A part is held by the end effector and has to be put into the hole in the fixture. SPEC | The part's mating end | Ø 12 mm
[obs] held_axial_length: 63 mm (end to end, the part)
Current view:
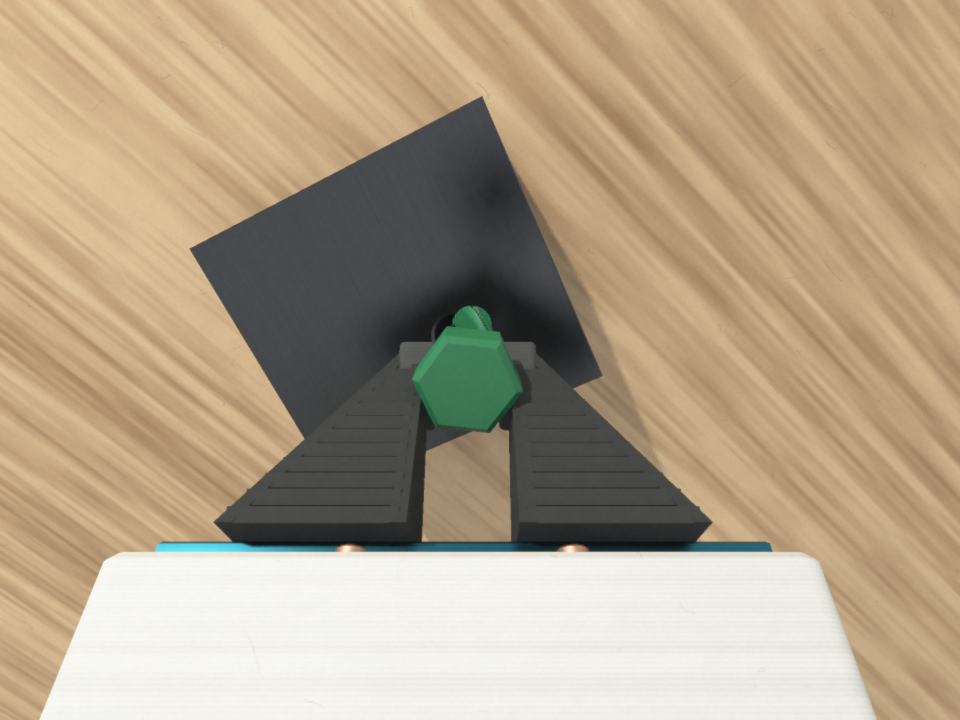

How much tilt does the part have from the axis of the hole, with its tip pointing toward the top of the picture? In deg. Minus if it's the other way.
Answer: -2
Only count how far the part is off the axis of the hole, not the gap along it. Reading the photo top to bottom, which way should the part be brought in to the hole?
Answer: Toward the bottom
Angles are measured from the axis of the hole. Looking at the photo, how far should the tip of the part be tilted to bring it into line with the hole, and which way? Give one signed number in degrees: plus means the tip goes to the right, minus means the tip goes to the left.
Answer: 2°
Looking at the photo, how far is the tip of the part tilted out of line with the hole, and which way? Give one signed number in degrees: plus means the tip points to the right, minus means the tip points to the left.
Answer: -2°
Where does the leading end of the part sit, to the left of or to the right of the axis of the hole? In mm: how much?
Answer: 5 mm right
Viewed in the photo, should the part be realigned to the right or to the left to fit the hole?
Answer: Left
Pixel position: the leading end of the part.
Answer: (472, 324)
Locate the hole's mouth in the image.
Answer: (455, 336)
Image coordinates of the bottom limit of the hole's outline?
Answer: (455, 356)
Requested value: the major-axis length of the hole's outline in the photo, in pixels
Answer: 43
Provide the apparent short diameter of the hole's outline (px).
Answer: 42
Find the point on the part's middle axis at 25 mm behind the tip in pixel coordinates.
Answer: (470, 343)
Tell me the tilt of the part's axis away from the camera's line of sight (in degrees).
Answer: 11
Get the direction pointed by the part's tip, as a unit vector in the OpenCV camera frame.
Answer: [0.00, -0.25, 0.97]
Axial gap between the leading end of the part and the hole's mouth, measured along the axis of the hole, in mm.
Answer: Unclear from nearly end-on: about 0 to 5 mm. A look from the side would help.
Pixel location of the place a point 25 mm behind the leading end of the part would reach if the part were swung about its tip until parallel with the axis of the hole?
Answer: (468, 346)
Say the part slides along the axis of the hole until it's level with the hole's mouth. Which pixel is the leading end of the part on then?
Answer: (472, 323)
